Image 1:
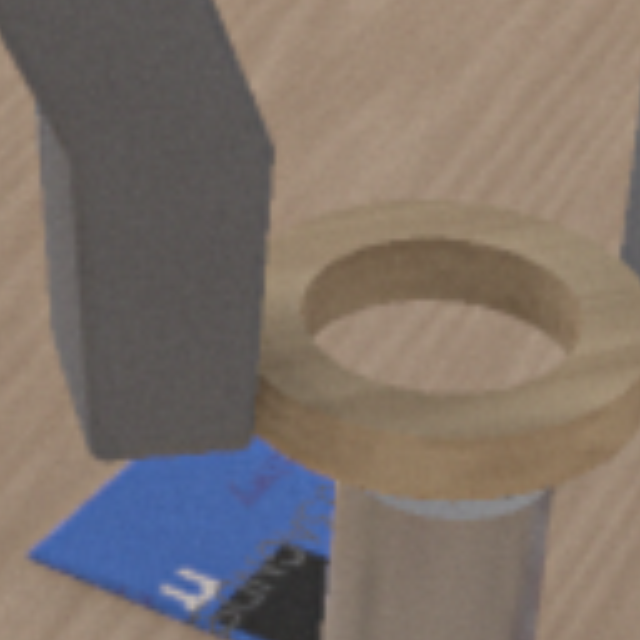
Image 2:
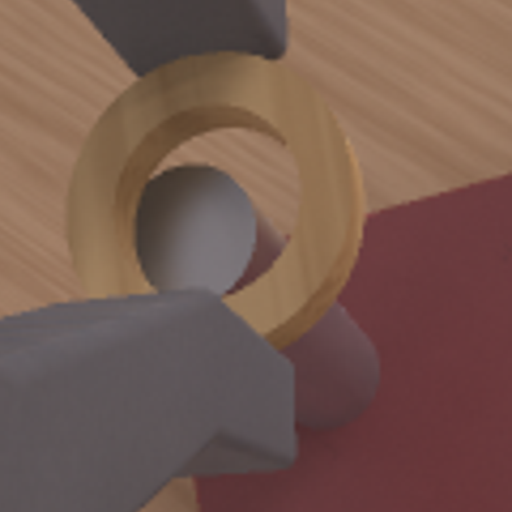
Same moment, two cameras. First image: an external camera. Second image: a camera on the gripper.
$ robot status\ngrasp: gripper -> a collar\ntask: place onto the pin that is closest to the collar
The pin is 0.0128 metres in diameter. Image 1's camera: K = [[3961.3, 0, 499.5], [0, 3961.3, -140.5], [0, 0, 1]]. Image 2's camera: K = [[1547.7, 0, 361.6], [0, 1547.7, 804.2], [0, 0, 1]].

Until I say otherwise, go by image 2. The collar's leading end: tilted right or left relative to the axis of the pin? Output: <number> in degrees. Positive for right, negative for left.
0
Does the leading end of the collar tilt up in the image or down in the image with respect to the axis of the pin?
down
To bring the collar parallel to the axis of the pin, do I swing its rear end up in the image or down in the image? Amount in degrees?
down, 2°
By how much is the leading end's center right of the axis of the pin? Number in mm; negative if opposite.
4.3
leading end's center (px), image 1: (437, 377)
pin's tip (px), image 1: (448, 455)
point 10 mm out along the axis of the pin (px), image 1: (463, 310)
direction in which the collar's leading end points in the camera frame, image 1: [-0.06, 0.89, 0.44]
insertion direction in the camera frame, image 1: [-0.09, 0.89, 0.44]
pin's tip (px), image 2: (187, 235)
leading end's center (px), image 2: (223, 223)
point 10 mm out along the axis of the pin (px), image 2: (144, 193)
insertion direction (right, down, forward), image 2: [0.24, 0.00, 0.97]
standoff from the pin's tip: 2.6 mm
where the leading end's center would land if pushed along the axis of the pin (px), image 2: (233, 233)
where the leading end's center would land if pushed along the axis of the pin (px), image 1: (434, 413)
